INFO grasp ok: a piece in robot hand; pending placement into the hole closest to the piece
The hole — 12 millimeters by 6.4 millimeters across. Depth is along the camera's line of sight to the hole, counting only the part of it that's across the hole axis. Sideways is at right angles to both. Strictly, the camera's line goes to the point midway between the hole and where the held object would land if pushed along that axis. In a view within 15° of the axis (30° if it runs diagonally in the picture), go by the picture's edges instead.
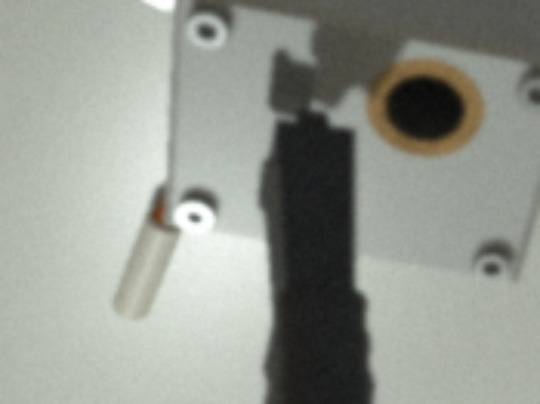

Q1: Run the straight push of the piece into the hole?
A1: No. Swing the piece's back end 10.1° left, pivoting on its tip. Turn it 3.3° counterclockwise, as seen from its back end. Shift the piece 4.3 mm left and 4.2 mm to the near side. Then push it straight in.

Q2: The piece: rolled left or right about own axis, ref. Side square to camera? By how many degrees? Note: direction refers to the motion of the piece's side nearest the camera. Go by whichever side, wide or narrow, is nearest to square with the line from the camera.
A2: 10.9° right

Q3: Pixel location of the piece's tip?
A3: x=307, y=136

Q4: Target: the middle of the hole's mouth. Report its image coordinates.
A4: x=291, y=83

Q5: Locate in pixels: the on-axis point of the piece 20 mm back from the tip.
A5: x=311, y=226

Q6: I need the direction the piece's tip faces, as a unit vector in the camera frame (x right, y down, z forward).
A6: [-0.17, -0.63, 0.76]

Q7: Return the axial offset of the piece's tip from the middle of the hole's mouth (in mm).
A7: 5.7

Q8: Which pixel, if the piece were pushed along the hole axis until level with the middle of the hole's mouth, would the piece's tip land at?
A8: x=313, y=114

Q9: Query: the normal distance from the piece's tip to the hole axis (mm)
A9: 6.0
